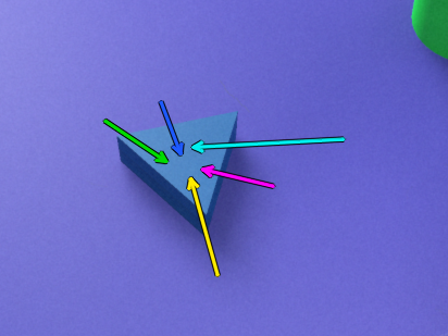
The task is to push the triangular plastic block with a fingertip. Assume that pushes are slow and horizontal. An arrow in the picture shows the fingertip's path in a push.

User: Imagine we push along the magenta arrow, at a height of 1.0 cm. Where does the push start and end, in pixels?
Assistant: From (273, 186) to (203, 169)

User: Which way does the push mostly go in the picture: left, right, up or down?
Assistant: left

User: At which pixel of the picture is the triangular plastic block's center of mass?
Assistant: (187, 165)

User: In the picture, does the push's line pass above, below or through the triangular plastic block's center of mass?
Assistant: Through it

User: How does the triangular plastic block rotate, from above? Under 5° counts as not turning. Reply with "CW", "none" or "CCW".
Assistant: none
